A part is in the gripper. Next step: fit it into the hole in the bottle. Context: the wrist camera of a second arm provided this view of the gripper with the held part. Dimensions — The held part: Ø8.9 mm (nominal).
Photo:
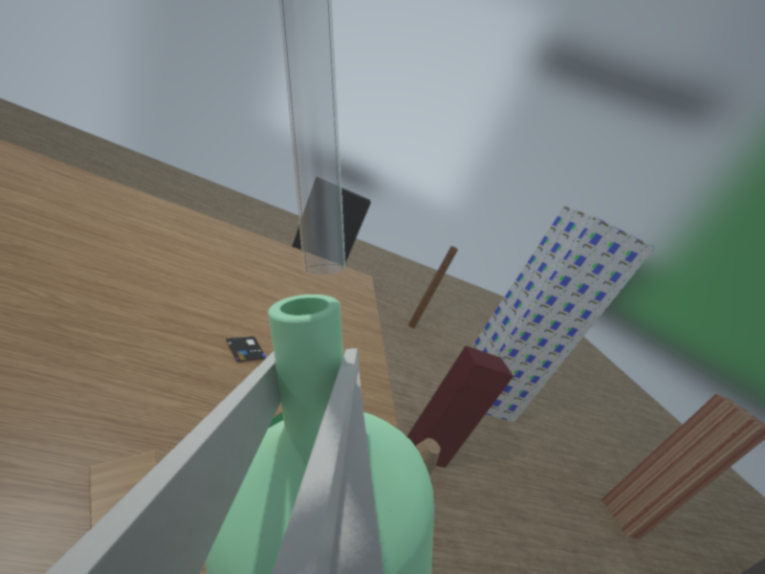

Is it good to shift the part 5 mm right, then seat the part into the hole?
Not yet. That move goes the wrong way. Shift the part 5 mm left. Then slide it straight in.
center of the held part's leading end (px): (324, 269)
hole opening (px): (304, 305)
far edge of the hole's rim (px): (304, 297)
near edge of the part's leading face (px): (325, 274)
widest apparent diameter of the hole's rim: 50 px
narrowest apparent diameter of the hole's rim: 17 px
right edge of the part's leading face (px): (345, 267)
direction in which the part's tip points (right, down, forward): [0.02, 0.95, 0.33]
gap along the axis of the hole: 8 mm
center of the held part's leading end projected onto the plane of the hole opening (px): (327, 303)
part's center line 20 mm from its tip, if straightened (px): (317, 171)
